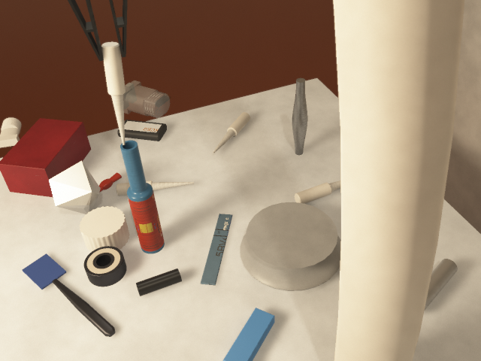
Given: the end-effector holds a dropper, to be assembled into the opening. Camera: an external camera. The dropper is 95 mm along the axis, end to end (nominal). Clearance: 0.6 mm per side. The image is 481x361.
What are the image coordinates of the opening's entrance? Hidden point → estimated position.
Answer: (128, 145)

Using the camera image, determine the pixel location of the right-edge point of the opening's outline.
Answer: (135, 143)

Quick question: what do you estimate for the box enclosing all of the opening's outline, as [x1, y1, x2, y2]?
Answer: [122, 141, 135, 149]

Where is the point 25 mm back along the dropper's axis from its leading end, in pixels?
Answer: (120, 120)

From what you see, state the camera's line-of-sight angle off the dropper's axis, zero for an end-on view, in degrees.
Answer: 63

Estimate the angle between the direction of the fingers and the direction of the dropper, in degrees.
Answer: 7

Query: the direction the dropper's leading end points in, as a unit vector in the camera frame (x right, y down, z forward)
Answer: [0.00, 0.85, 0.52]

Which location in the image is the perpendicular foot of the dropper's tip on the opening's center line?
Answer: (128, 142)

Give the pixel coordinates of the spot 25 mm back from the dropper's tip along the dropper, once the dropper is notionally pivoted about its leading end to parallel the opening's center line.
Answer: (118, 122)

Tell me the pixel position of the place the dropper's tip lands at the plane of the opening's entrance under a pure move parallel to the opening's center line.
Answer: (124, 147)

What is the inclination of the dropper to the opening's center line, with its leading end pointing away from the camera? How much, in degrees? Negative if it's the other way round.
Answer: -8

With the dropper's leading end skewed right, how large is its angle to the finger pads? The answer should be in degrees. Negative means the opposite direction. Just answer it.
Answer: -5

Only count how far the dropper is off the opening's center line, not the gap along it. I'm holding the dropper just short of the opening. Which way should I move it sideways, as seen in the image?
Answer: Right.

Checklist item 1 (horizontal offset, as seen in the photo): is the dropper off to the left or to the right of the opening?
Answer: Left
